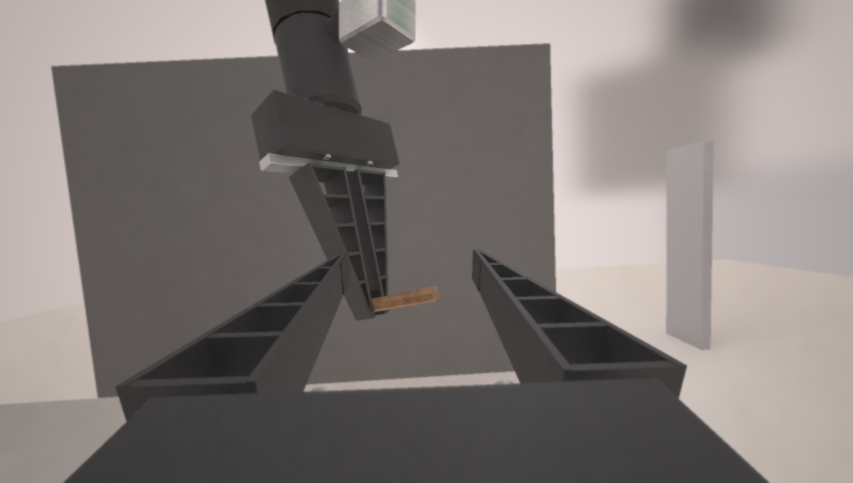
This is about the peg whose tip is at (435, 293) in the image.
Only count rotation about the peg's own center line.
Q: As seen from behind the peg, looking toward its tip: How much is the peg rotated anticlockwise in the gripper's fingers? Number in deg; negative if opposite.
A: 30
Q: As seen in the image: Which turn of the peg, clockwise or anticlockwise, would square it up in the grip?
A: anticlockwise
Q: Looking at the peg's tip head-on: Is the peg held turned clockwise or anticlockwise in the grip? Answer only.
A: clockwise
